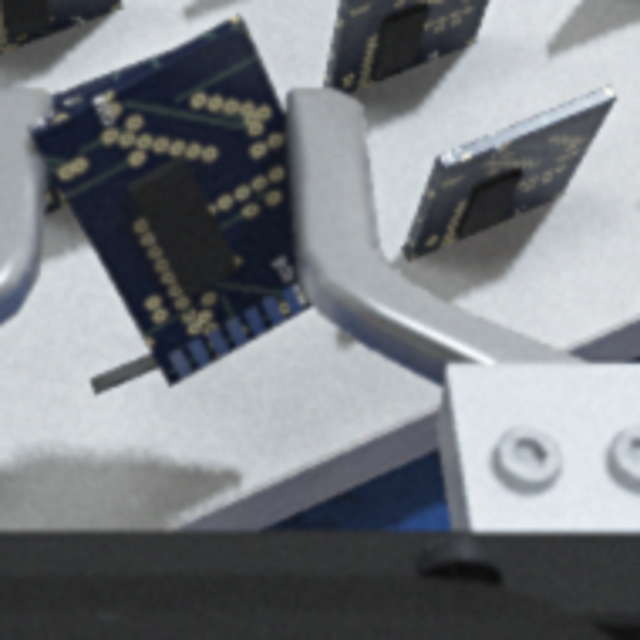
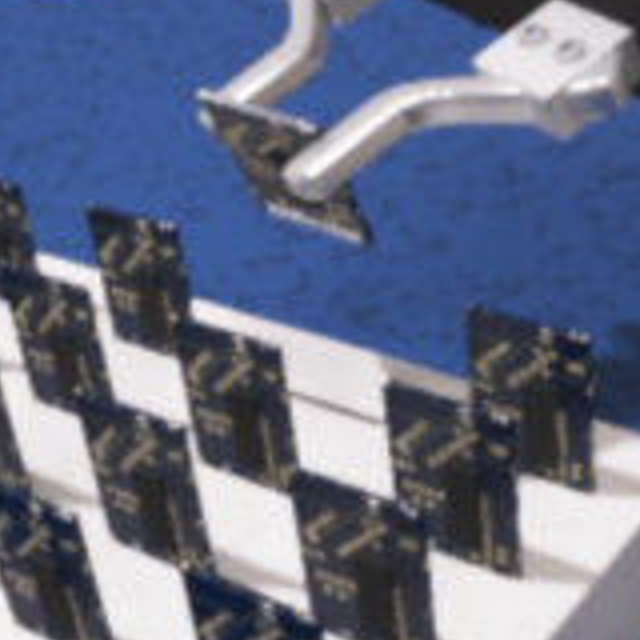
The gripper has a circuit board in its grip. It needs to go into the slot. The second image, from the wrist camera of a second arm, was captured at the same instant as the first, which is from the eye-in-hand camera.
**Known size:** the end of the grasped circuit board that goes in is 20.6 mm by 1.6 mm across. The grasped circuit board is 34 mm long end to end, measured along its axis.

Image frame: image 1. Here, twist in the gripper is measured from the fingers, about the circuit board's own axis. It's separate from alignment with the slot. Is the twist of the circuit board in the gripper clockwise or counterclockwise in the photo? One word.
counterclockwise
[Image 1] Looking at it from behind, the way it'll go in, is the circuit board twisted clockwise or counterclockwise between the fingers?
counterclockwise
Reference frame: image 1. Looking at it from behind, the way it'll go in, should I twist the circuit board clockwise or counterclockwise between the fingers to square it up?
clockwise
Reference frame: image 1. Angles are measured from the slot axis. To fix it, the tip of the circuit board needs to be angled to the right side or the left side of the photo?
It needs to be angled to the left side.
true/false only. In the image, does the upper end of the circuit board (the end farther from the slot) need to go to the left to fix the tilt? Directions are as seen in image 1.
false
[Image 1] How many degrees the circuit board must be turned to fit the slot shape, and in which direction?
1.7° clockwise
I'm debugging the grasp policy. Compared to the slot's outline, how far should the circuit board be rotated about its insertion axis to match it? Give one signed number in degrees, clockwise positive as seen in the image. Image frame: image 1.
1.7°
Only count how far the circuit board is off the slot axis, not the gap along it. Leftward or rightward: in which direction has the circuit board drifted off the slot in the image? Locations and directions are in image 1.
Rightward
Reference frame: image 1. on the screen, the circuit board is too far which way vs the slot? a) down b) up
a
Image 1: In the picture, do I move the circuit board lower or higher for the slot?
Move it higher in the picture.
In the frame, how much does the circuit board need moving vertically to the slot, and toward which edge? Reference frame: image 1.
6 mm, toward the top edge
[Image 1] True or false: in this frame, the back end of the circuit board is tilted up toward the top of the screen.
True
